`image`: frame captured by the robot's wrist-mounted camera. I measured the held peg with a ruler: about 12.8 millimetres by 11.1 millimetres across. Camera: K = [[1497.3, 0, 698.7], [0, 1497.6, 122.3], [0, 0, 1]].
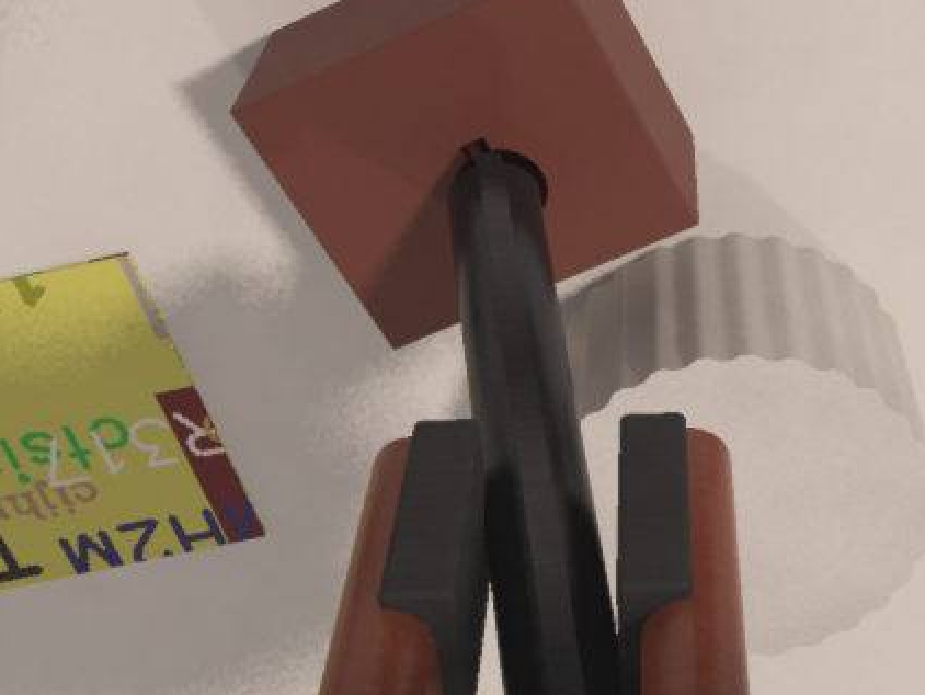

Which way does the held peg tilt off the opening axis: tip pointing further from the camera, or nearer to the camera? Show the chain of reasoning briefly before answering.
Tip at [493, 196]
50 mm back along its center line: [547, 565]
If it were straight, that would be at [444, 476]
The difference has a component of 95.2 px further from the camera
At about 8.2 px/mm, that's 95.2 / 8.2 = 11.6 mm
Its tail end leans asin(11.6 / 50) = 13° that way, so its tip points nearer to the camera
Final answer: nearer
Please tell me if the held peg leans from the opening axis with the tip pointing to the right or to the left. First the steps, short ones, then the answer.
Tip at [493, 196]
50 mm back along its center line: [547, 565]
If it were straight, that would be at [444, 476]
The difference has a component of 119.1 px to the right
At about 10.75 px/mm, that's 119.1 / 10.75 = 11.1 mm
Its tail end leans asin(11.1 / 50) = 13° that way, so its tip points to the left
Final answer: left
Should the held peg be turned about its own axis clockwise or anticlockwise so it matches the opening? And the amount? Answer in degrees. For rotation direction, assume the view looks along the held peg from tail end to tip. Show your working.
Across its tip, its midline runs from [447, 202] to [538, 190]
Matched to the opening, that would run from [452, 214] to [533, 177]
So it's rolled about 24° clockwise
Final answer: 24° anticlockwise
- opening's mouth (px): [500, 190]
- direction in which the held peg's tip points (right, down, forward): [-0.20, -0.68, 0.71]
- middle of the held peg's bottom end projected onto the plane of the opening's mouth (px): [494, 188]
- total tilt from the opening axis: 19°
